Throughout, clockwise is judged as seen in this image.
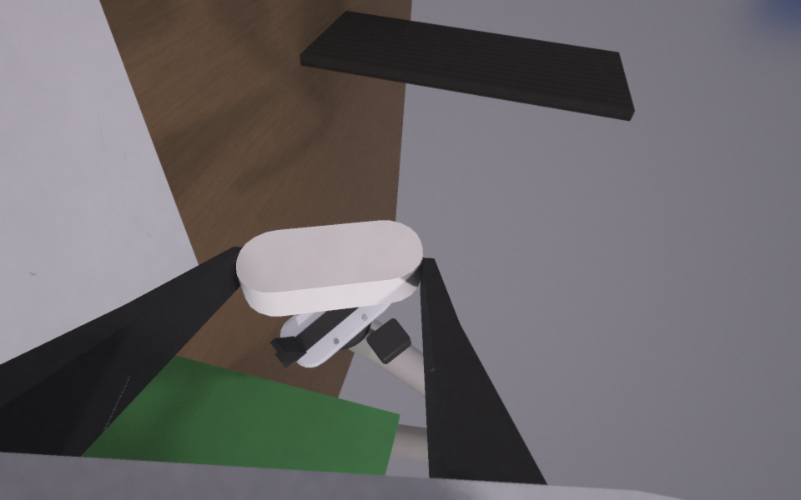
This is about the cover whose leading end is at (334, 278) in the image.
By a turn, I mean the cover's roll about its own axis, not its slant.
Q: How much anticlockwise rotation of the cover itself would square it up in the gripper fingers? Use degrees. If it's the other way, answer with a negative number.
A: -12
